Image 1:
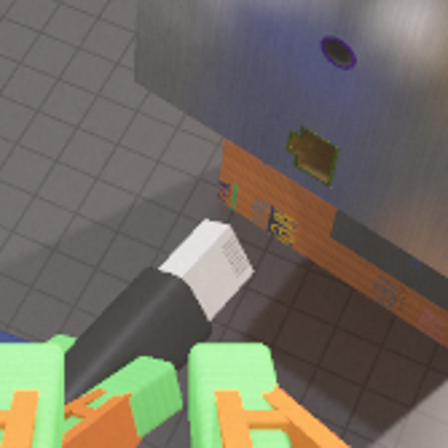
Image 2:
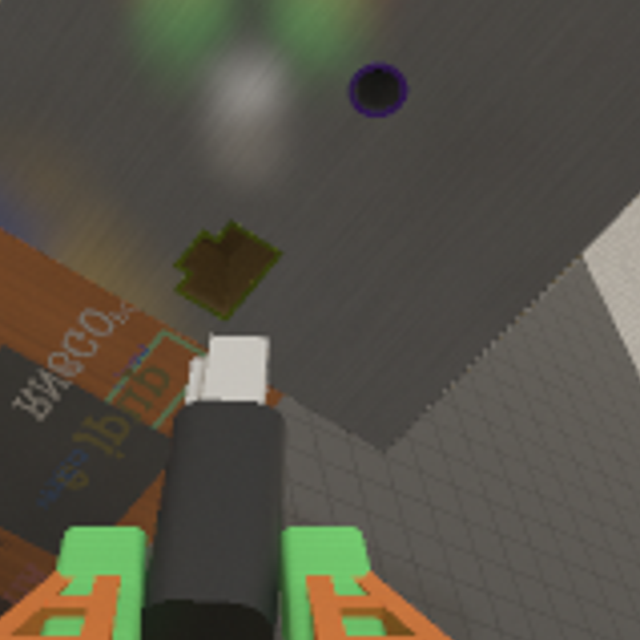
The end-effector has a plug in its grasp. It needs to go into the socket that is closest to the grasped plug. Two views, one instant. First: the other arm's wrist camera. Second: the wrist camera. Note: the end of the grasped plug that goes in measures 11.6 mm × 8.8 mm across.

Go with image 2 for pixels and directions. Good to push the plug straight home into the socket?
No. Swing the plug's tail end 2° to the right, pivoting on its leading end. Twist it 34° clockwise, as seen from its tail end. Move the plug 2 mm to the left and 4 mm away from the viewer. Then slide it straight in.
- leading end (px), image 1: (230, 244)
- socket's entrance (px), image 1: (315, 156)
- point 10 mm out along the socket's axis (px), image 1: (287, 190)
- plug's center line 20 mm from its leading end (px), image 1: (162, 318)
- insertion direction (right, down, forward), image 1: [0.61, -0.65, 0.45]
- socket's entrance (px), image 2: (228, 271)
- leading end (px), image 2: (239, 375)
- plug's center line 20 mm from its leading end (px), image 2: (226, 483)
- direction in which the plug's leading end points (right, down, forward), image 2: [0.08, -0.55, 0.83]
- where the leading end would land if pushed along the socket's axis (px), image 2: (246, 245)
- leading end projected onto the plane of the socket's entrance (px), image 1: (317, 141)

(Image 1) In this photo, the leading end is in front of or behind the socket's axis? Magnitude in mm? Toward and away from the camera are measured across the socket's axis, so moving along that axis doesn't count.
in front, 5 mm

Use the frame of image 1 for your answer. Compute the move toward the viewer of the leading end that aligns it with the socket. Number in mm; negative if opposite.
-5
